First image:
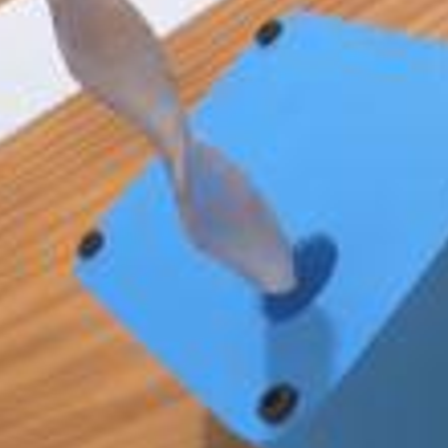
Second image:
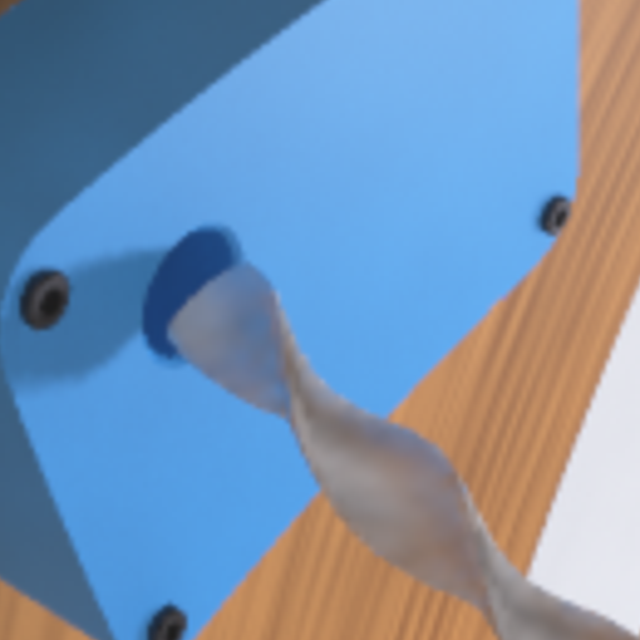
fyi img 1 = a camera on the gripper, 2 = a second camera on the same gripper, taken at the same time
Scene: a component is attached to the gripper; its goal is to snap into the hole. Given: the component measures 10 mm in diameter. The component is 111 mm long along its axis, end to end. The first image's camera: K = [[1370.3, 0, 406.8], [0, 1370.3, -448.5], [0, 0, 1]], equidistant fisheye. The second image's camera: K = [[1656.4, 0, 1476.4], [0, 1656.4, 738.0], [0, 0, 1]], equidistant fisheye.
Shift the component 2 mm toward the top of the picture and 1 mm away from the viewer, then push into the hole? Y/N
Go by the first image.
No. Tilt the component's rear end 13 degrees toward the bottom of the picture and 10 degrees away from the viewer, pivoting on its leading end. Then make that move, and guide it straight in.
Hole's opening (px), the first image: (295, 278)
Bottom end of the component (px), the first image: (267, 274)
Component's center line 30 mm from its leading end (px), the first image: (134, 85)
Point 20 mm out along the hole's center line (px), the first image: (171, 178)
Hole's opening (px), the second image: (193, 296)
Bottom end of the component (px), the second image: (209, 300)
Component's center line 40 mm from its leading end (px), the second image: (501, 593)
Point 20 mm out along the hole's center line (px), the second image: (349, 374)
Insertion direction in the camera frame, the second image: [-0.90, -0.41, -0.13]
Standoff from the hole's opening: 3 mm
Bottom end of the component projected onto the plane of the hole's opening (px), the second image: (184, 287)
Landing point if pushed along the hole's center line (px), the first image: (288, 291)
